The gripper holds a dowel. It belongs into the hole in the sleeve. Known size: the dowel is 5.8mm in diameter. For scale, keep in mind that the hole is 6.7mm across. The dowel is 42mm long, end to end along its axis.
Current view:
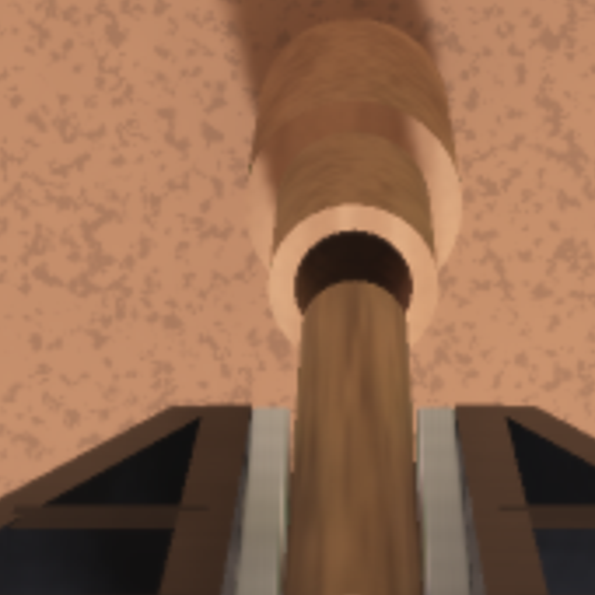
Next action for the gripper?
It's lined up and straight, so slide it straight in.
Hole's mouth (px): [353, 287]
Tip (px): [354, 332]
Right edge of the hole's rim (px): [412, 287]
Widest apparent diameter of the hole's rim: 119 px
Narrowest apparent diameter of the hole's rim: 113 px
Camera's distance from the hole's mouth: 15.5 cm
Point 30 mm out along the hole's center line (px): [353, 482]
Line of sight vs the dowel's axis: 18 degrees
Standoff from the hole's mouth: 8 mm
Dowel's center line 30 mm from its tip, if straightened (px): [354, 552]
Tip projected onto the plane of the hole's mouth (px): [354, 287]
